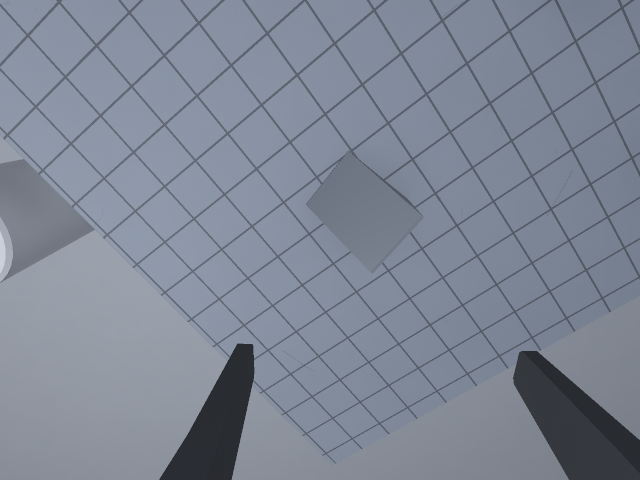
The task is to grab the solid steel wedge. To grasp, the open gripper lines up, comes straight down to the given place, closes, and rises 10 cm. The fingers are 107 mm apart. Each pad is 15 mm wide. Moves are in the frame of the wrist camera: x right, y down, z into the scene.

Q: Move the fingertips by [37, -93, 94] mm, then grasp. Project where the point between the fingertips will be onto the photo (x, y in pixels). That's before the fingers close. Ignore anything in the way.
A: [416, 174]

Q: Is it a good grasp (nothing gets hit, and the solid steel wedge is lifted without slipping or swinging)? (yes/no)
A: no

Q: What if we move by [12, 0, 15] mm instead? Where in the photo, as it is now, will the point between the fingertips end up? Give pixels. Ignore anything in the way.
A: [407, 351]

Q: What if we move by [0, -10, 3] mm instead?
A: [383, 335]

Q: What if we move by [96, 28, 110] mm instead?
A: [496, 351]

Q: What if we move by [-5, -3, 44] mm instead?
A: [361, 329]
